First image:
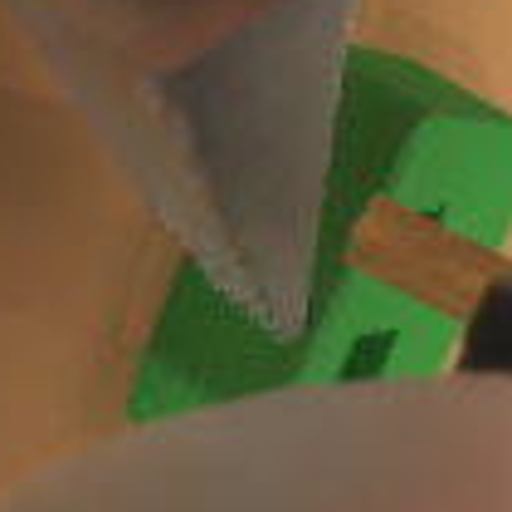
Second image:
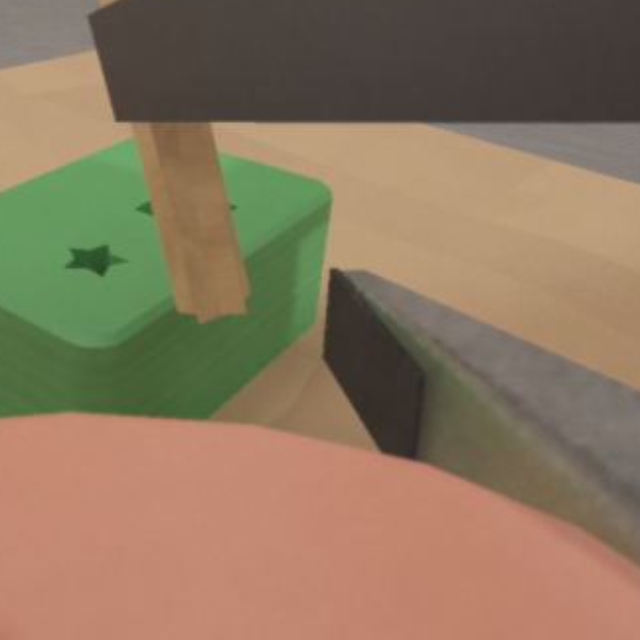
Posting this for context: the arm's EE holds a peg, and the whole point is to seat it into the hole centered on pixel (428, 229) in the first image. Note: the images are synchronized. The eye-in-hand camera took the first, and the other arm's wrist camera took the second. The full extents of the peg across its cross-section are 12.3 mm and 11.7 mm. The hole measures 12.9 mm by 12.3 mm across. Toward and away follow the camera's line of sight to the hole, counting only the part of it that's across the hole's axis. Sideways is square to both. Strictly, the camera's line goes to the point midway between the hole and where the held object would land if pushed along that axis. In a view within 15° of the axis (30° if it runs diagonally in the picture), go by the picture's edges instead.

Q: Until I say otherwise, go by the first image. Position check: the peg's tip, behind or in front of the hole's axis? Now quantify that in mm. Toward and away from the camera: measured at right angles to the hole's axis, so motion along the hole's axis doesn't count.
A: 27.5 mm in front
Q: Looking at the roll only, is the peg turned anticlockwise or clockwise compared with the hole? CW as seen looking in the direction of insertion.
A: Anticlockwise
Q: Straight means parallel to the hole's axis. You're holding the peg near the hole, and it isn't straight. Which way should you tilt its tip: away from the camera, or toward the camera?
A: away
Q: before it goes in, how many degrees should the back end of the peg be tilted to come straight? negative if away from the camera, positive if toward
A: +18.0°
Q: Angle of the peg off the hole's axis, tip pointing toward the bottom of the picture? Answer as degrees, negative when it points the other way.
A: 6.5
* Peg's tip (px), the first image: [360, 226]
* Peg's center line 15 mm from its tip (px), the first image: [444, 268]
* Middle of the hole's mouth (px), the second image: [94, 259]
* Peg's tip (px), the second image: [216, 307]
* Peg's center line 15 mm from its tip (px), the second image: [195, 220]
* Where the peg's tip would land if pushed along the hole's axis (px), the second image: [215, 320]
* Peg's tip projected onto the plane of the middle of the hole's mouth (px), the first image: [349, 218]
